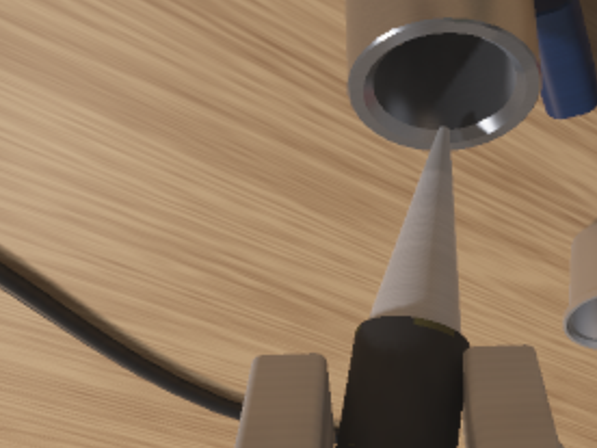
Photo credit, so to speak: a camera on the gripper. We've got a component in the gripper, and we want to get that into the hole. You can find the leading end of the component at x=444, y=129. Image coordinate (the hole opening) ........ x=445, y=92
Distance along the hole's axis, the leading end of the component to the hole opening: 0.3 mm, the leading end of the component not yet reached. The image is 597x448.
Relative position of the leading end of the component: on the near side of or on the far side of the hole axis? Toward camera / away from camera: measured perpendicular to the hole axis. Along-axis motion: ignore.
far side
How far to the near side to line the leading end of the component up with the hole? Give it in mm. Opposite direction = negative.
9
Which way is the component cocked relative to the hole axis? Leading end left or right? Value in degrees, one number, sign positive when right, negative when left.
10
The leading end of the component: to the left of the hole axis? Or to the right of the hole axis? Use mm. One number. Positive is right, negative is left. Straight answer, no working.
-1
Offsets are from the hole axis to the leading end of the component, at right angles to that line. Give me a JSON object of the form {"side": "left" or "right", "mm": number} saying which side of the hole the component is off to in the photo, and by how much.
{"side": "left", "mm": 1}
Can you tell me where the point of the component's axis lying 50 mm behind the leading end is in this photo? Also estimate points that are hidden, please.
x=403, y=401
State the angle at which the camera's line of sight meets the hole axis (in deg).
51°
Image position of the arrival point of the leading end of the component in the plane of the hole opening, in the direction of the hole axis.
x=444, y=128
